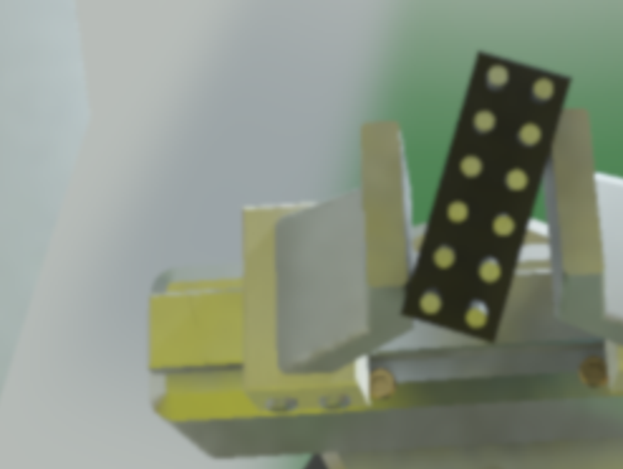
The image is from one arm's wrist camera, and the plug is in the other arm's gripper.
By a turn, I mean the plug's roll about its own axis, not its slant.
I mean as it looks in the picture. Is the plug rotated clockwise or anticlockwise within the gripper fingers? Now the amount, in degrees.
20.3° clockwise
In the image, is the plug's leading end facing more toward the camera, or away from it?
toward
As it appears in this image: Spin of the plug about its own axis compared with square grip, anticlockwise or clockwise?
clockwise
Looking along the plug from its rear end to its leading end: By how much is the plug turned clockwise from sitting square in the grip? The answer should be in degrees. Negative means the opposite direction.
-20.3
